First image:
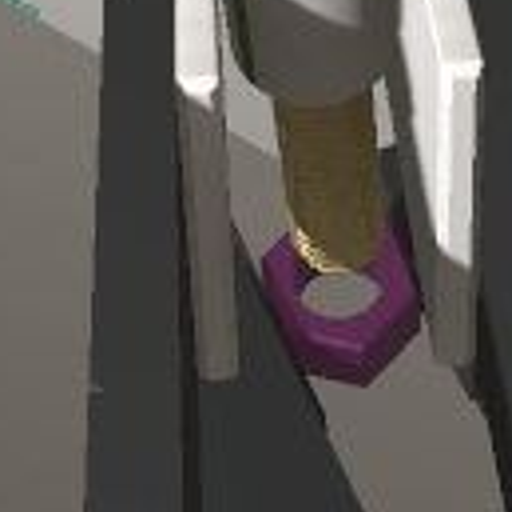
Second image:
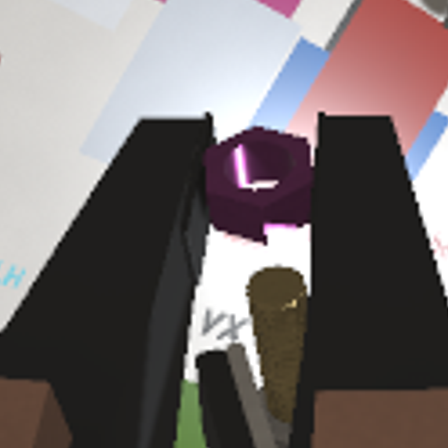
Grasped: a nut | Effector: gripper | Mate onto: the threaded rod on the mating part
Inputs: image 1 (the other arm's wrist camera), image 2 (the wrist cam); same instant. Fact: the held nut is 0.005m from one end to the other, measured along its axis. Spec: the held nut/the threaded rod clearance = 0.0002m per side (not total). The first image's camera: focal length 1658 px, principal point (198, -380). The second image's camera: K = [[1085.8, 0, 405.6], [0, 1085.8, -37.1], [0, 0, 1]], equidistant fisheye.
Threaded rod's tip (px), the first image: (338, 232)
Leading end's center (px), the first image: (337, 273)
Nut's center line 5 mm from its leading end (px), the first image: (342, 312)
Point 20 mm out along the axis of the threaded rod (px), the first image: (356, 386)
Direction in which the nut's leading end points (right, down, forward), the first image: [-0.11, -0.78, -0.62]
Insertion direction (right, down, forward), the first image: [-0.12, -0.77, -0.62]
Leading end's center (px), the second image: (264, 205)
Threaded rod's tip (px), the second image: (275, 285)
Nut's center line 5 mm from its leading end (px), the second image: (258, 165)
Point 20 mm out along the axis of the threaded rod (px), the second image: (253, 127)
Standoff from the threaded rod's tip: 9 mm
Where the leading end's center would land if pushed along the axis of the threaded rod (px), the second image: (273, 268)
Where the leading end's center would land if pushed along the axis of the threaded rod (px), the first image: (329, 201)
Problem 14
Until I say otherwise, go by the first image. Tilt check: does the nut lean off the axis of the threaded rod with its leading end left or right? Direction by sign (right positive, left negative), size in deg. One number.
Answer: 0
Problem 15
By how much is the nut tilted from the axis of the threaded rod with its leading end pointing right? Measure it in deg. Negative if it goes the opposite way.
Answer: 0
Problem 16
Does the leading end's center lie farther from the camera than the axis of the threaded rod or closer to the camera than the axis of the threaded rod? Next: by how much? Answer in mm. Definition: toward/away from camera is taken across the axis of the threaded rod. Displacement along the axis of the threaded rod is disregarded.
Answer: Farther, 2 mm
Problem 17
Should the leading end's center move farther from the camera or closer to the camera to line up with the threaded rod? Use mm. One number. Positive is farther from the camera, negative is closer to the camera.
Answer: -2
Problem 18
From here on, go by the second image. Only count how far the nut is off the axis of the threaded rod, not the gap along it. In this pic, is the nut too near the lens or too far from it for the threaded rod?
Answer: Too far
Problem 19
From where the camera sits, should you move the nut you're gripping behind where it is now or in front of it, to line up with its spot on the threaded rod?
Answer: In front
